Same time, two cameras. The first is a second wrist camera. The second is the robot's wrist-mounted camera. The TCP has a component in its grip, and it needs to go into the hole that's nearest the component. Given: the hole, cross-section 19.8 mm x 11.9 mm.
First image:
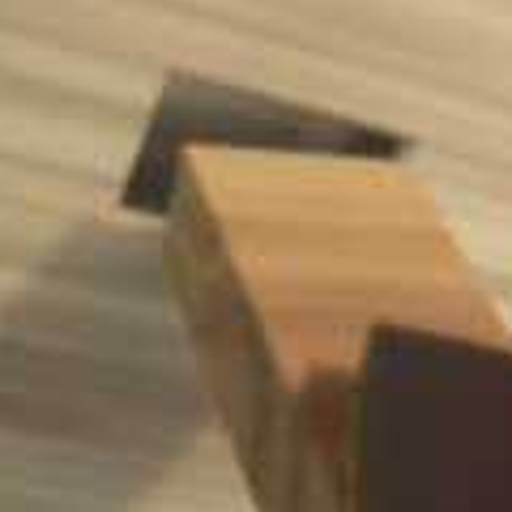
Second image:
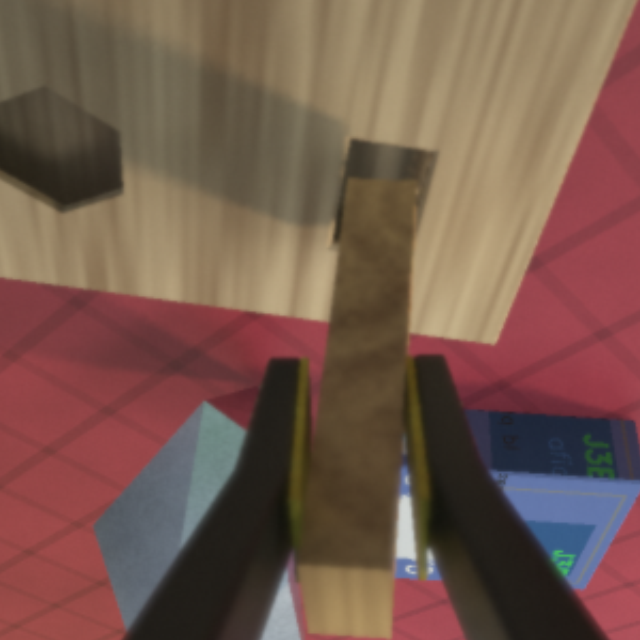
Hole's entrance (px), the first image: (264, 180)
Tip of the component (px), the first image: (285, 209)
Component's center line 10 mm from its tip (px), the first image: (323, 288)
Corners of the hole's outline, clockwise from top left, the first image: (170, 76), (409, 144), (348, 273), (116, 217)
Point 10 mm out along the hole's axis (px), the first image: (297, 250)
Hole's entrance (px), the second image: (379, 203)
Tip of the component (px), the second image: (382, 227)
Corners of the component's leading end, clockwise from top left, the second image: (348, 178), (417, 180), (413, 271), (351, 268)
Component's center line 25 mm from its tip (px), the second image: (370, 360)
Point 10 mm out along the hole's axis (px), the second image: (377, 248)
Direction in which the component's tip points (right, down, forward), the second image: [0.07, -0.81, 0.59]
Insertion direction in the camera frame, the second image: [0.03, -0.79, 0.61]
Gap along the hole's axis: 5.2 mm
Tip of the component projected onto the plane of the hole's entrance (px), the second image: (383, 204)
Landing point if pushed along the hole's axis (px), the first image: (268, 174)
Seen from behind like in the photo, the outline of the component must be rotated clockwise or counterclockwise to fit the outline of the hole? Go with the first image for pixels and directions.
clockwise
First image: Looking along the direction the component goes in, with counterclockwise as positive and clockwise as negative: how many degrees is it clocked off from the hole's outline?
10.0°
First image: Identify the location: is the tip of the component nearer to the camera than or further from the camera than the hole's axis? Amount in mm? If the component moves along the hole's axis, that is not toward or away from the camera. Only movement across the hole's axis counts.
0.4 mm nearer
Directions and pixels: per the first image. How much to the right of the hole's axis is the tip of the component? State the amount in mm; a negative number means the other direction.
0.4
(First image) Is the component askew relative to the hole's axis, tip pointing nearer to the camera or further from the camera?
Nearer
